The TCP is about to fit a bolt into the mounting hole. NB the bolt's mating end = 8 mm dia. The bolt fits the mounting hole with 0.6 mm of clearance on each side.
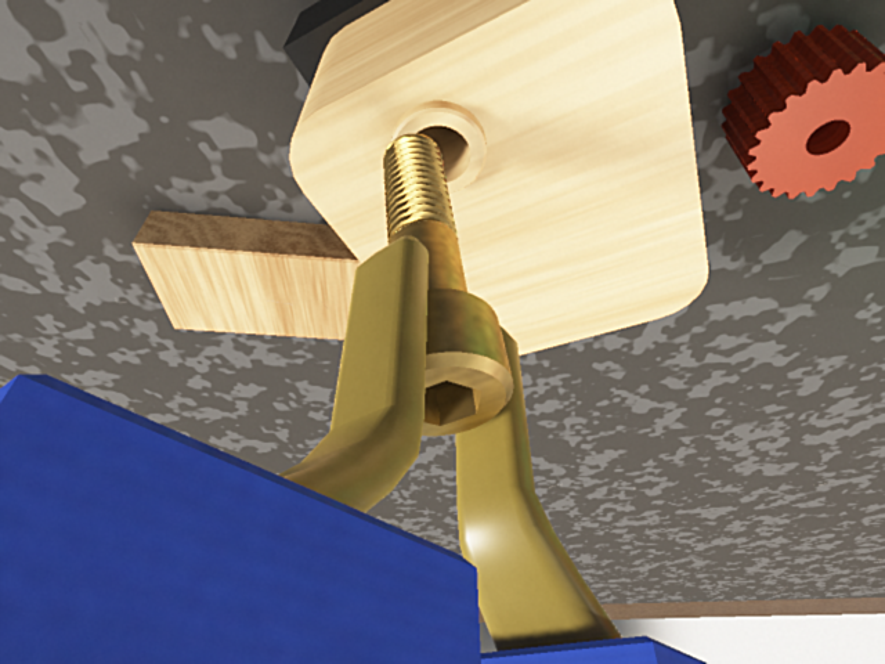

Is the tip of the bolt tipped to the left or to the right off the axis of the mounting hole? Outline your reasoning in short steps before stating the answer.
Tip at (412, 160)
30 mm back along its center line: (434, 334)
If it were straight, that would be at (396, 338)
The difference has a component of 37.9 px to the right
At about 10.59 px/mm, that's 37.9 / 10.59 = 3.6 mm
Its back end leans asin(3.6 / 30) = 7° that way, so its tip points to the left
Final answer: Left

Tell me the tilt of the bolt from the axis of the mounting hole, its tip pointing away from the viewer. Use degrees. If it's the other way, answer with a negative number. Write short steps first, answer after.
If it were straight, the bolt would be seen about 32° from end-on
It's seen about 31° from end-on
Its back end leans 32 - 31 = 1° toward the viewer, so its tip points away from the viewer
Final answer: 1

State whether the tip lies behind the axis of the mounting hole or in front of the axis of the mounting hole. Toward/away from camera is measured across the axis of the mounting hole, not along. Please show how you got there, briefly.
Tip at (412, 160), mounting hole at (438, 155)
Gap along the axis ≈ 5.0 mm
Pushed straight in, it lands at (414, 139)
Its miss has a component of 14.3 px toward the viewer
Scale that way ≈ 6.54 px/mm
Offset = 14.3 / 6.54 = 2.2 mm
Final answer: In front

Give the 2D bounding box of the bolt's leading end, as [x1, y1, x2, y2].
[383, 132, 441, 185]

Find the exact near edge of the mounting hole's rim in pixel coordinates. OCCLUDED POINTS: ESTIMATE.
(441, 125)

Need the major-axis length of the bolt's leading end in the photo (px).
58

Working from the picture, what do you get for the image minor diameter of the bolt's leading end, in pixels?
52

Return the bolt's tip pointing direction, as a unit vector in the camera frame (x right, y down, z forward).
[-0.11, -0.77, 0.63]

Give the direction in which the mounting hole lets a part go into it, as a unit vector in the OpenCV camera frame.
[0.01, -0.78, 0.63]
